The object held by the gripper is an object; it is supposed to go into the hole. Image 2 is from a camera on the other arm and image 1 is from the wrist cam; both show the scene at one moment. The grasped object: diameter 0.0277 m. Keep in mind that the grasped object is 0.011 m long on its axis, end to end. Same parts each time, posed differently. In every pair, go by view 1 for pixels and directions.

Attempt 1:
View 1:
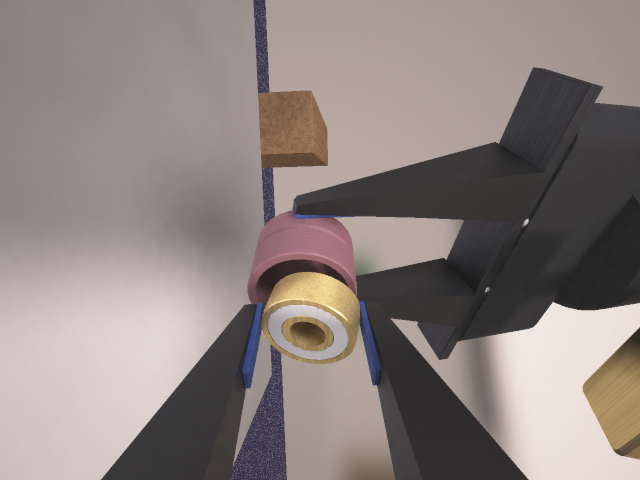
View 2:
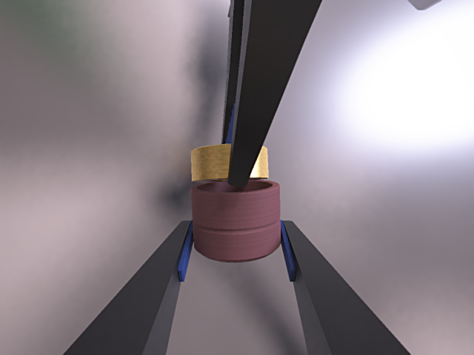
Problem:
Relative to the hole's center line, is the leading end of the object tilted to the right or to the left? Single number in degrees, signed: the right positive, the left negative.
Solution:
11

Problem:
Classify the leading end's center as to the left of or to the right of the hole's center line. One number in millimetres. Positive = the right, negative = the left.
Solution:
4.1

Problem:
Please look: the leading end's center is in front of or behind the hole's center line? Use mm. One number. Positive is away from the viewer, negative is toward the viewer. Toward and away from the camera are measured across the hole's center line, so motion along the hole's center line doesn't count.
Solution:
1.9
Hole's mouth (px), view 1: (302, 294)
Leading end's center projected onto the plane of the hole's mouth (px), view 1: (315, 299)

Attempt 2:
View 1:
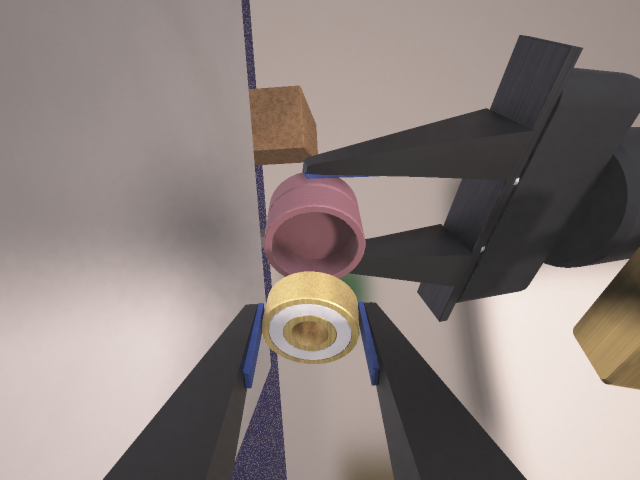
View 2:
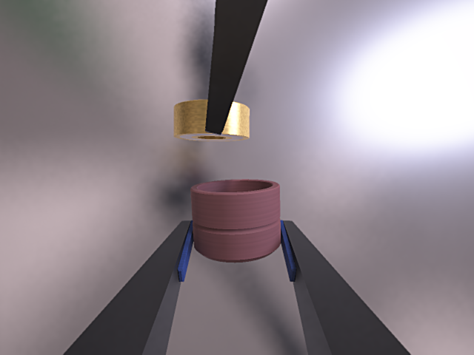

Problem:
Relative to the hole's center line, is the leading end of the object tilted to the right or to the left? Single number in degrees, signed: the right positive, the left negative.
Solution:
5

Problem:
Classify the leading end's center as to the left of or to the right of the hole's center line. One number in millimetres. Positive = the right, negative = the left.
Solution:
-1.1

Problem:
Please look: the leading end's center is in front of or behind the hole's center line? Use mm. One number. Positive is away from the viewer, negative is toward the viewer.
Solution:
7.9
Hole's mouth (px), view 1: (314, 248)
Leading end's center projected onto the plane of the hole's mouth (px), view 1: (311, 266)
